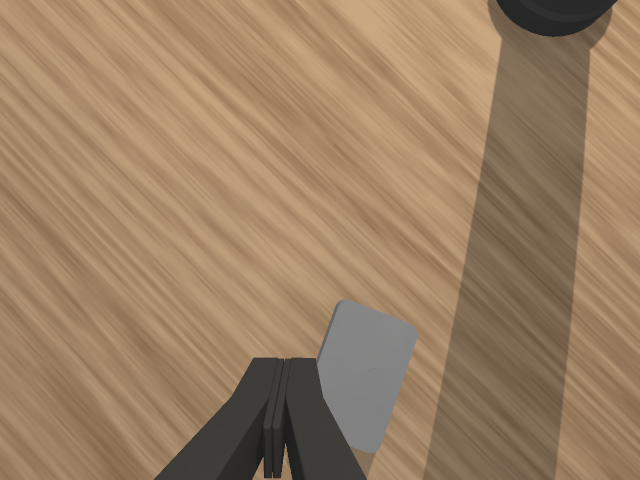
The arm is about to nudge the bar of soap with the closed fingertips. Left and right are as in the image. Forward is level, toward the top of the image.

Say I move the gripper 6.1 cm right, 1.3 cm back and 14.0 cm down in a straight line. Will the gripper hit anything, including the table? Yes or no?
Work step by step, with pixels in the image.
Path of the gripper's tip: (284, 377) to (396, 338)
Height above the table: 15.3 cm to 1.3 cm
After 14.0 cm, a finger hits the bar of soap at (377, 350).
Answer: Yes
